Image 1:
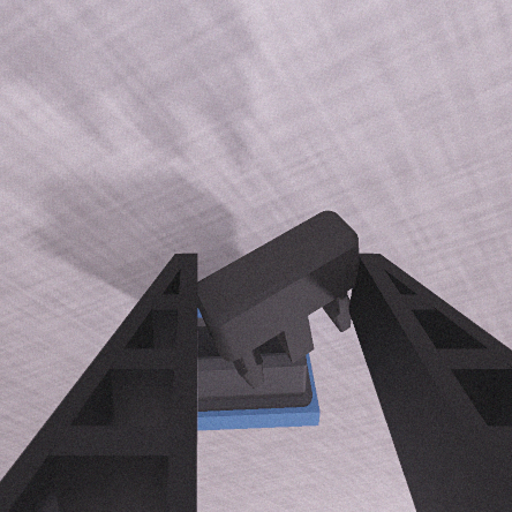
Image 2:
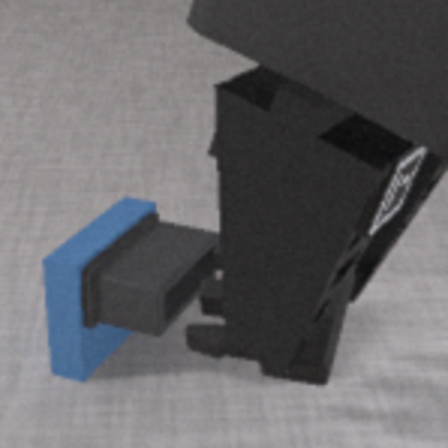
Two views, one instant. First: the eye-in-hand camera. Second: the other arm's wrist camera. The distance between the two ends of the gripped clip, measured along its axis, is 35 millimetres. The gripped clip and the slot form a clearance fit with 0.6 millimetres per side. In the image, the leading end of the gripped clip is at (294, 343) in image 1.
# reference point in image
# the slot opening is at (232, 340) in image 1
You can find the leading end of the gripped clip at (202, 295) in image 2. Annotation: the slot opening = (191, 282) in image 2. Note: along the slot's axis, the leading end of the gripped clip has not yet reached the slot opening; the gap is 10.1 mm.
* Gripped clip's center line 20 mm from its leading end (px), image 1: (284, 299)
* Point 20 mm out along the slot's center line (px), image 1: (226, 301)
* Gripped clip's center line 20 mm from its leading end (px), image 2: (282, 308)
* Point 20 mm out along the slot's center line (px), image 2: (262, 298)
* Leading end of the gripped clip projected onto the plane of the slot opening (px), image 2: (165, 286)
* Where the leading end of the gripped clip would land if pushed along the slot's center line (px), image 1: (294, 361)
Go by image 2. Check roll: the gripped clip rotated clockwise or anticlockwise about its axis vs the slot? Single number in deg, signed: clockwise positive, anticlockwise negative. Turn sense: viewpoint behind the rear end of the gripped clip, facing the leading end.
-24
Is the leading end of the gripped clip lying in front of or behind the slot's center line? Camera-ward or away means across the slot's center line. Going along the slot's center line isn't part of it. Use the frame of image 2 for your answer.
In front
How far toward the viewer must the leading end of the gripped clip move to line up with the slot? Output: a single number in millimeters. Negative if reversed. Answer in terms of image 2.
-16.5
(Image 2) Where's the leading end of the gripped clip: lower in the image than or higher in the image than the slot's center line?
Lower
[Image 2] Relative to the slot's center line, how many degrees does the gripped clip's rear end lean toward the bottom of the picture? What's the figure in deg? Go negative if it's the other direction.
-3
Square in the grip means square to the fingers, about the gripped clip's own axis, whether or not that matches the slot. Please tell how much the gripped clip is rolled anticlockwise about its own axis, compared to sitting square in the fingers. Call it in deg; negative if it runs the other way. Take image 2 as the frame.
24
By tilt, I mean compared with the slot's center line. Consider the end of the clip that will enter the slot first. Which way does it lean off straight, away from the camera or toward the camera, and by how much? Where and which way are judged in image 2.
Toward the camera, 6°
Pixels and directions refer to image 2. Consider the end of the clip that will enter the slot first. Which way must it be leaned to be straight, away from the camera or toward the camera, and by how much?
Away from the camera, 6°
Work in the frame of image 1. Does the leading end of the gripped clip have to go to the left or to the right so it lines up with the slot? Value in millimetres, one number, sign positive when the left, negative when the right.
15.8
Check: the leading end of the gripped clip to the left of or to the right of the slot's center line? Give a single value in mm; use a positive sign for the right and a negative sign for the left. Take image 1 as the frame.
15.8
